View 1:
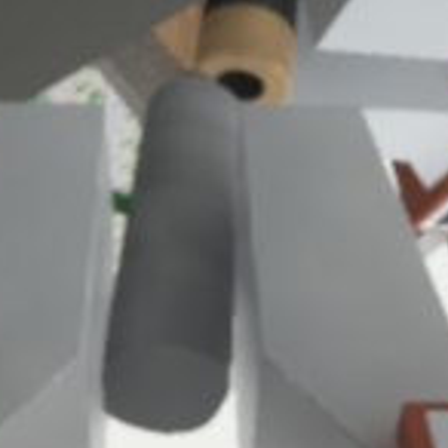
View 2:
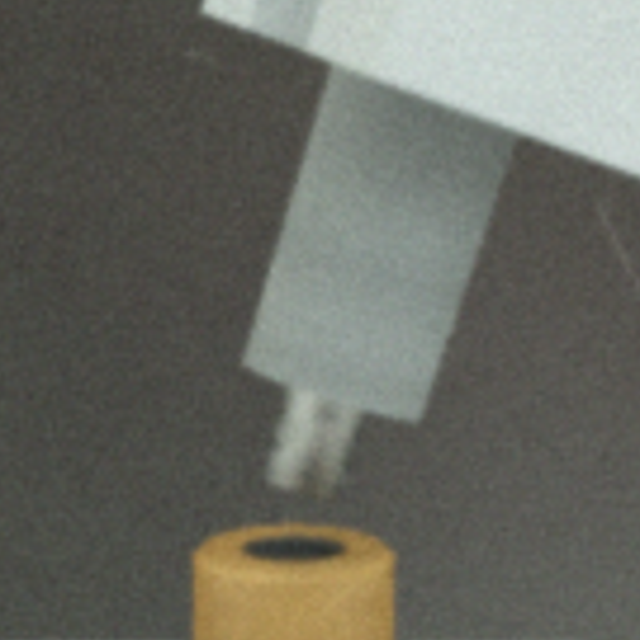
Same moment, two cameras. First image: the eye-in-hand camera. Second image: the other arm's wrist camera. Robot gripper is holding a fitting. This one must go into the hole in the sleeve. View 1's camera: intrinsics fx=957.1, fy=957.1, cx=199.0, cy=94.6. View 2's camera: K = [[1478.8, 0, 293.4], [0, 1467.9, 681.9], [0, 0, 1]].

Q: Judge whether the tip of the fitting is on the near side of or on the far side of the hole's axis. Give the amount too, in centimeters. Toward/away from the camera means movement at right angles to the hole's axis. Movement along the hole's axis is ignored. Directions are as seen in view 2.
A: Far side, 0.5 cm

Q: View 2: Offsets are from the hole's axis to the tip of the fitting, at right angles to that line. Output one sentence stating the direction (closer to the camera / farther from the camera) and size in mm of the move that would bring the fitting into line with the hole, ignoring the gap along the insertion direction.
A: Move it 5 mm closer to the camera.

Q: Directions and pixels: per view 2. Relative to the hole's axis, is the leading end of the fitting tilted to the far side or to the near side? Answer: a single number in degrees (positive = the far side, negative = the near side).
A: -1

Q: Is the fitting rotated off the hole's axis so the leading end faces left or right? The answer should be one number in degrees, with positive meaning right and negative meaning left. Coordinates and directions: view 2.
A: -17

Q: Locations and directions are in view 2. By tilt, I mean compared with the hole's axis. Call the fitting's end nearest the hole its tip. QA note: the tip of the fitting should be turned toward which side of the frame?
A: Right

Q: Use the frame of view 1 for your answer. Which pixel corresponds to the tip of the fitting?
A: [194, 87]

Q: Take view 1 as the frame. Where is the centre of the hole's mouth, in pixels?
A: [239, 86]

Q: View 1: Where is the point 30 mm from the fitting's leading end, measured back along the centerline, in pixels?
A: [168, 332]

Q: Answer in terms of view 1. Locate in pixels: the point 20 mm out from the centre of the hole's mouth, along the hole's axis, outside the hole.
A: [212, 268]

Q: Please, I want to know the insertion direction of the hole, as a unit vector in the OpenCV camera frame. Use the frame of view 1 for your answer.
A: [0.14, -0.78, 0.61]

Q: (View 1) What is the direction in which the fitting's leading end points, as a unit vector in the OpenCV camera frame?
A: [0.05, -0.58, 0.81]

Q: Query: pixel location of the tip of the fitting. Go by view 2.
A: [300, 485]

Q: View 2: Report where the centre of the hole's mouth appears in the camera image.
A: [293, 548]

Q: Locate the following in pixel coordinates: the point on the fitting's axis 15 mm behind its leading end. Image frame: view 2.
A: [394, 194]

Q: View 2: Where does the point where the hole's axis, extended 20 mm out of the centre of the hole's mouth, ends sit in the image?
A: [293, 114]

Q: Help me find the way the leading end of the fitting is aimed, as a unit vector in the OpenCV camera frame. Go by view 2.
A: [-0.30, 0.90, 0.32]

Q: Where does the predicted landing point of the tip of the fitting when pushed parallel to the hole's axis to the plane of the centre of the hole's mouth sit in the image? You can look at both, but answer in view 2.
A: [300, 525]

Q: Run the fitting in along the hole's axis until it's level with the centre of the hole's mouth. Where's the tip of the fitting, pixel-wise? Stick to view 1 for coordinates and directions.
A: [197, 70]

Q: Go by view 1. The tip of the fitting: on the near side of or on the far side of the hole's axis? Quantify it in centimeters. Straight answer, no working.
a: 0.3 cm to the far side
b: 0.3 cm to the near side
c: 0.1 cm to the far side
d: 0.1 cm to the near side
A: d

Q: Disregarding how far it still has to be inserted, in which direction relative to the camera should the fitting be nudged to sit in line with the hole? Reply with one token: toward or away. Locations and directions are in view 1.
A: away

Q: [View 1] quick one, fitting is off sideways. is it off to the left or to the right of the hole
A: to the left
